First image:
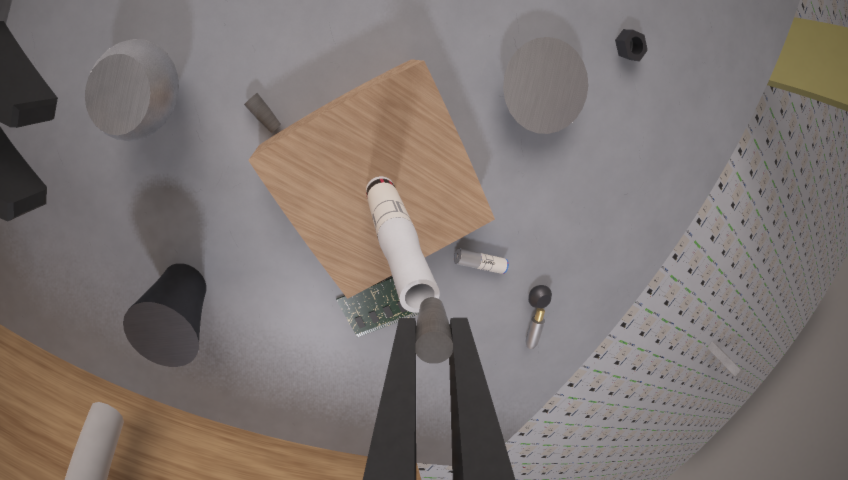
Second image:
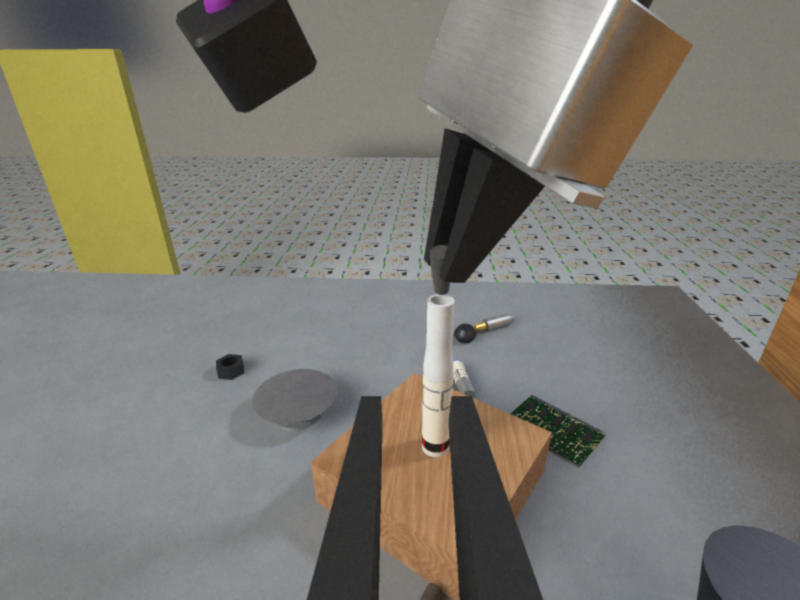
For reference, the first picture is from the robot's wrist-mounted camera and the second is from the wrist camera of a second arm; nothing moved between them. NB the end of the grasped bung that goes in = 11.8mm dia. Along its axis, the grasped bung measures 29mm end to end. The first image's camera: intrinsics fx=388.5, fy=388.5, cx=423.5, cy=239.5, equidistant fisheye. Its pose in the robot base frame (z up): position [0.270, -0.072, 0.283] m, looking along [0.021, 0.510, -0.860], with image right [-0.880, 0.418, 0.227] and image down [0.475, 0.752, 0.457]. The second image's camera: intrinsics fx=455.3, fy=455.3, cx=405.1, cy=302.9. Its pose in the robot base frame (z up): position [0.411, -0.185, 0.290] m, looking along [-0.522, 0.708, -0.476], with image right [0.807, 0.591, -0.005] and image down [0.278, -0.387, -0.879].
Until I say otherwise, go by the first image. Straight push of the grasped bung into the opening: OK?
No. Swing the grasped bung's rear end 9° right and 14° away from the camera, pivoting on its leading end. Shift the grasped bung 3 mm left and 4 mm towards the camera. Then push it straight in.

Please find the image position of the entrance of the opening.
(419, 296)

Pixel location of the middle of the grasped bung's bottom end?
(431, 307)

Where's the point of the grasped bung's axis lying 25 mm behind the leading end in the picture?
(433, 341)

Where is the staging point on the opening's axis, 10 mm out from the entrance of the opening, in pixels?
(425, 311)

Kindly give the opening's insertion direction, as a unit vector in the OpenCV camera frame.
[-0.23, -0.46, 0.86]

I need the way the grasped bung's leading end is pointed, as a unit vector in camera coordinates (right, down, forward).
[-0.01, -0.29, 0.96]

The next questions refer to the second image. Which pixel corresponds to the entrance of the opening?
(440, 300)

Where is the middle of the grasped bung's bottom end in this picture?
(441, 289)

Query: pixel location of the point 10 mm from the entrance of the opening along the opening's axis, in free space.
(441, 285)

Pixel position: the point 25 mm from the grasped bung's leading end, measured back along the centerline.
(441, 257)

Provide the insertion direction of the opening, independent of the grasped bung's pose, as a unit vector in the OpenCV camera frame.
[0.00, 0.88, 0.48]

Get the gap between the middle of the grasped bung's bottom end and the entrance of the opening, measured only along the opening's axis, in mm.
5 mm

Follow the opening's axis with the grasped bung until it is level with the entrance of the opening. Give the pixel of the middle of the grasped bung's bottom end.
(441, 296)

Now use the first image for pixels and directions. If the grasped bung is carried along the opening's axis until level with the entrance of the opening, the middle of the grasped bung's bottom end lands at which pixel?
(428, 300)
